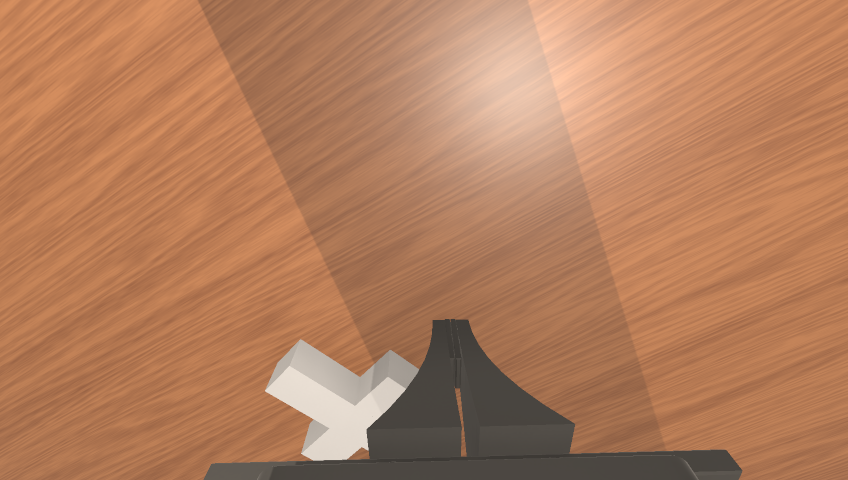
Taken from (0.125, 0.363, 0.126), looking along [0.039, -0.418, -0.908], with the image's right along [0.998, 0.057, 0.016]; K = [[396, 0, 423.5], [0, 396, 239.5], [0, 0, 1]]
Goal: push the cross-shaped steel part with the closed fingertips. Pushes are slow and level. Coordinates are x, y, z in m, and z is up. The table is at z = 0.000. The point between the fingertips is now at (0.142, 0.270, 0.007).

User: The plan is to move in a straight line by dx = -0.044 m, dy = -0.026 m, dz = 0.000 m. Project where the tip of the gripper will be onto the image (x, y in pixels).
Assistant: (334, 382)

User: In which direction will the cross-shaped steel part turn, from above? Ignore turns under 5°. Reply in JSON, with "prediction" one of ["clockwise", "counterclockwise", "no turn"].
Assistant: {"prediction": "counterclockwise"}

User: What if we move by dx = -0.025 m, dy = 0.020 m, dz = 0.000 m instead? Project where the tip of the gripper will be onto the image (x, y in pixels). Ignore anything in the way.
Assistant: (382, 284)
